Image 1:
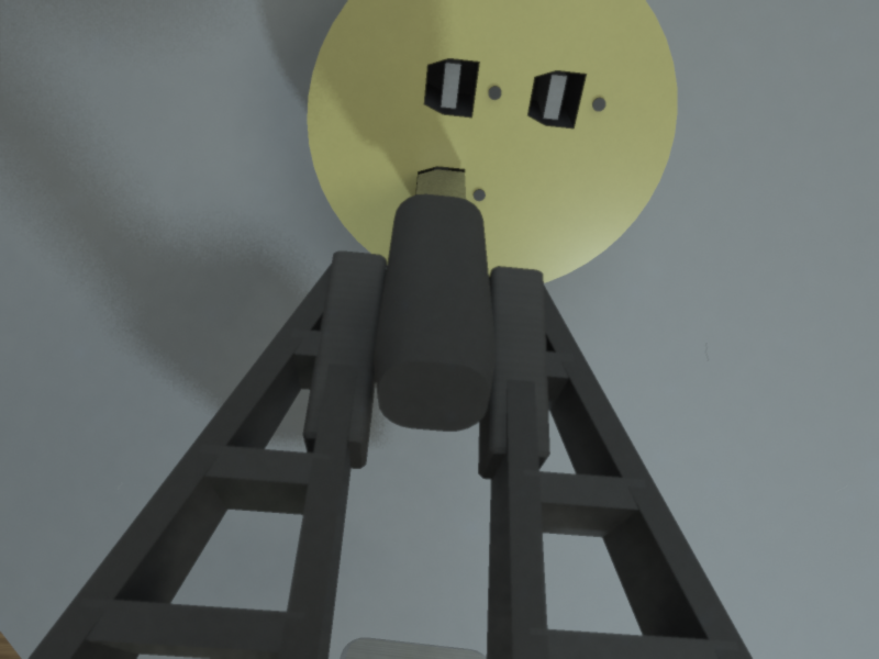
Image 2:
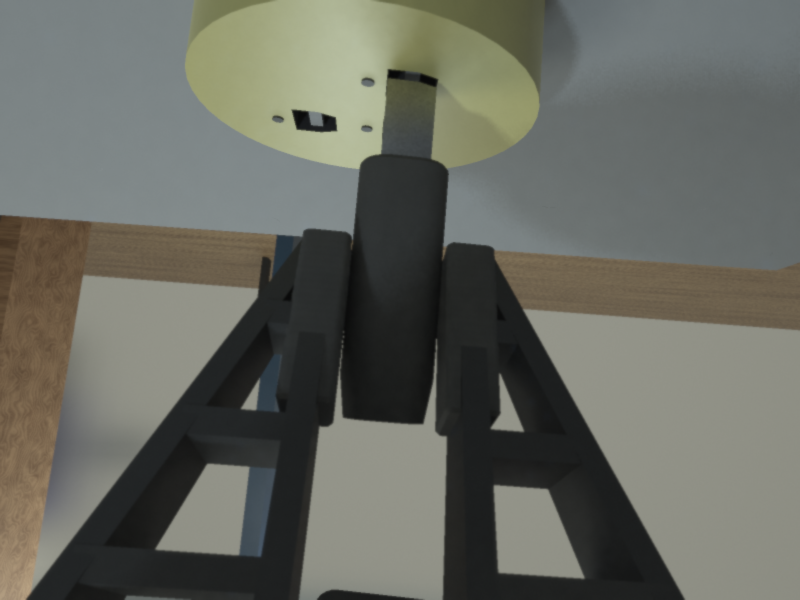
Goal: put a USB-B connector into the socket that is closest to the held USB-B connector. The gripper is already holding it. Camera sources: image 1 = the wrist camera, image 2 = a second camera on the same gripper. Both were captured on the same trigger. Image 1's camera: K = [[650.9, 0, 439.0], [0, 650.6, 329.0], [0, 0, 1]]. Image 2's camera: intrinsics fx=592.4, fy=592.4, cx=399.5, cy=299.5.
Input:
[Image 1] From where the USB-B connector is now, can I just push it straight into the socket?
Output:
Yes. It's lined up and straight, so push it straight in.
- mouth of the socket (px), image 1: (439, 190)
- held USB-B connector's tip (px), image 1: (439, 192)
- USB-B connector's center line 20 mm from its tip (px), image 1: (437, 255)
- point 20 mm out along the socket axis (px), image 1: (437, 251)
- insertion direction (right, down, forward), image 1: [0.01, -0.59, 0.80]
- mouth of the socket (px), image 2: (411, 85)
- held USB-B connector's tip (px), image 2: (410, 93)
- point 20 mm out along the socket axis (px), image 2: (400, 213)
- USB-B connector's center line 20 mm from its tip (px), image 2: (399, 220)
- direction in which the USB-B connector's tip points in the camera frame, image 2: [0.08, -0.99, 0.15]
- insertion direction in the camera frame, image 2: [0.08, -0.99, 0.15]
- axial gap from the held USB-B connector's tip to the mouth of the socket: 1 mm
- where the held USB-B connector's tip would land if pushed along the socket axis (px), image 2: (411, 86)
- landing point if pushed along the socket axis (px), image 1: (439, 189)
